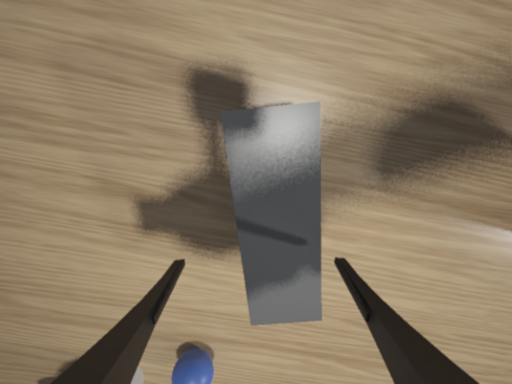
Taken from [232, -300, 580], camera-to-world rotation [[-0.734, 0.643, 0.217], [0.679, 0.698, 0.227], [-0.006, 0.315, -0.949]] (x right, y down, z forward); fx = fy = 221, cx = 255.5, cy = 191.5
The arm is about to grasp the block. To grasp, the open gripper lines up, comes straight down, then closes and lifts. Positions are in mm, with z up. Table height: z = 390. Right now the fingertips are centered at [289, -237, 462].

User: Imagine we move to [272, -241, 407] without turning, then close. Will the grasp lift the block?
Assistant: Yes.
